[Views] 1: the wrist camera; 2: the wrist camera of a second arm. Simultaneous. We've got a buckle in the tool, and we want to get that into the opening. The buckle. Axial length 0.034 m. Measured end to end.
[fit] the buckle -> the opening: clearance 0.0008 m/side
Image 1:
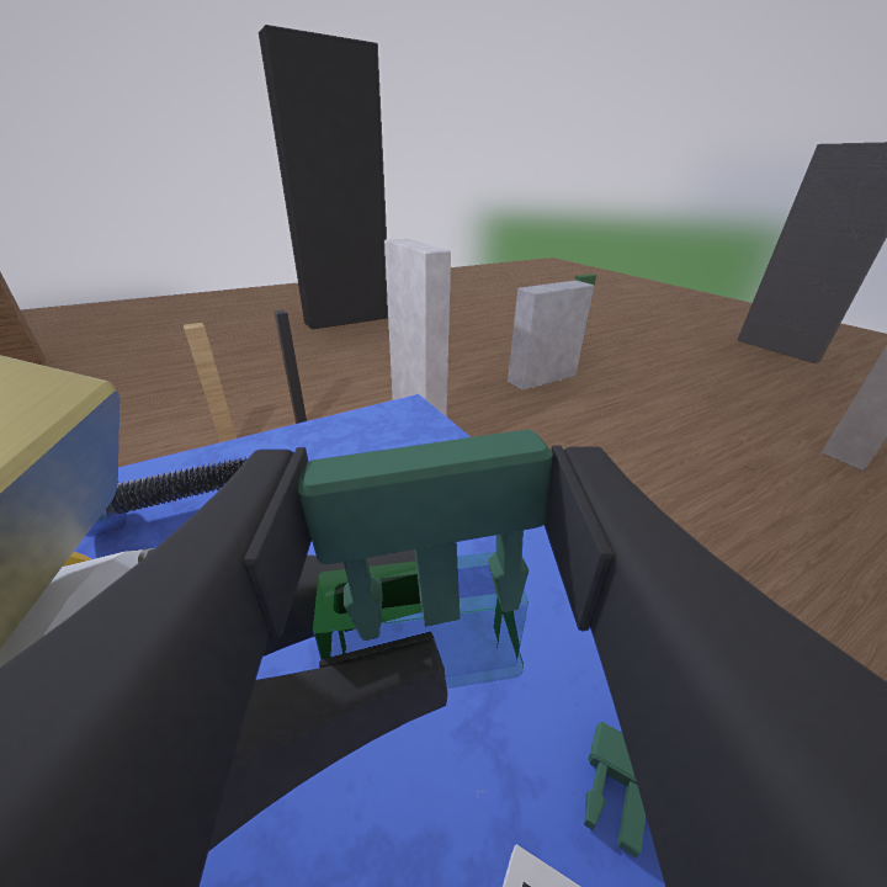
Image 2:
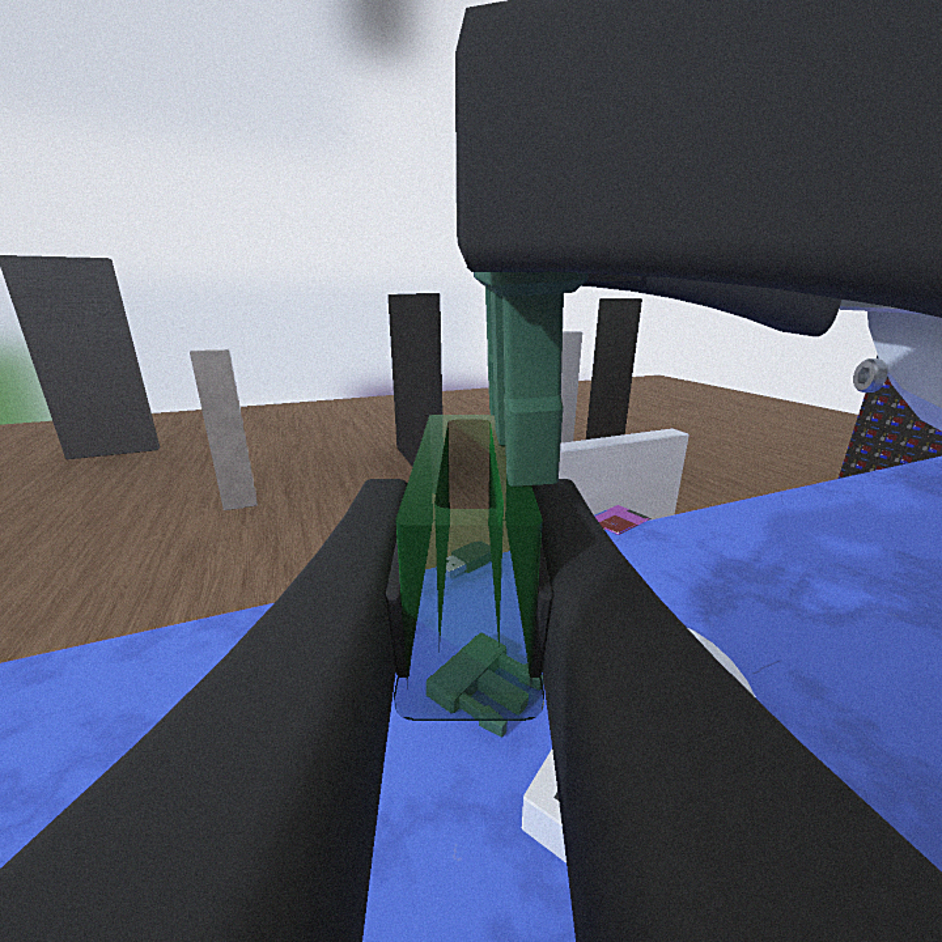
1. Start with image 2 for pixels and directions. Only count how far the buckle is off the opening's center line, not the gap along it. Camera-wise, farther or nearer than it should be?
Farther
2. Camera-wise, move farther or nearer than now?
Nearer
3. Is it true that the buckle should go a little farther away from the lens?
No
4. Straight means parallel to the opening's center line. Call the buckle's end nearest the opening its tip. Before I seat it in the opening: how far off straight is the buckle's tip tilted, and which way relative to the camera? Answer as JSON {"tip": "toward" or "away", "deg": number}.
{"tip": "away", "deg": 3}
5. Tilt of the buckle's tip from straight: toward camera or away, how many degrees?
Away, 3°
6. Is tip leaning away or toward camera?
away
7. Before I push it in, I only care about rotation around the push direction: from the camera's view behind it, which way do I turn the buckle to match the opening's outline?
Clockwise
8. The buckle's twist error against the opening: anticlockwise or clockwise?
The twist error is anticlockwise.
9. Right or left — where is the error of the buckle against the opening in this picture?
Right
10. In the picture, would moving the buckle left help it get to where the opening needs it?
Yes
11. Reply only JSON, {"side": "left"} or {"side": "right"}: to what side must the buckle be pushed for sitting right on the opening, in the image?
{"side": "left"}
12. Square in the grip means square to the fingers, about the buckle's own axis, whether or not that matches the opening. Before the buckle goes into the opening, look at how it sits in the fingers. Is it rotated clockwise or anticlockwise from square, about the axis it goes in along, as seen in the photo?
It's rotated anticlockwise from square.
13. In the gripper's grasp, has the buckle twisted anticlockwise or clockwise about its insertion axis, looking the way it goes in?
Anticlockwise
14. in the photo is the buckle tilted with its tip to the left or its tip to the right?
right
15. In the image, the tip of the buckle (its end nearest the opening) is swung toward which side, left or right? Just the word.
right
